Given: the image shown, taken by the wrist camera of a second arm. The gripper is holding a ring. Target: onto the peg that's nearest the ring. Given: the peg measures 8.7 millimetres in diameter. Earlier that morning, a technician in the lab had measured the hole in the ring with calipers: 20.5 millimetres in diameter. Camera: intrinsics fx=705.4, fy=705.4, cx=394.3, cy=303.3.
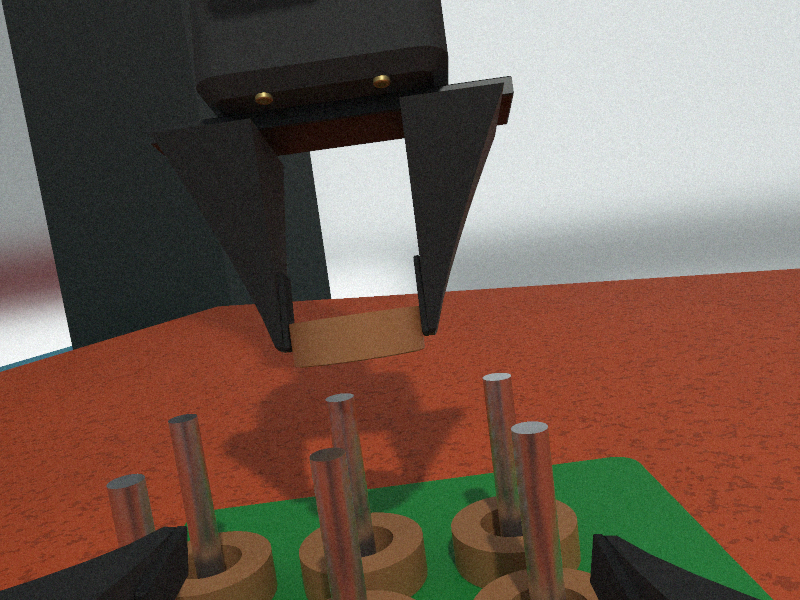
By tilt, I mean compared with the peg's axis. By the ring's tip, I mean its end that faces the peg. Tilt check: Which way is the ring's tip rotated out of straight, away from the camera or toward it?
The tip is rotated 10° toward the camera.
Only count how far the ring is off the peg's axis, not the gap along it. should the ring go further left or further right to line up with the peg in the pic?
further left
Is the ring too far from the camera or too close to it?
Too close to the camera, by 2.9 mm.
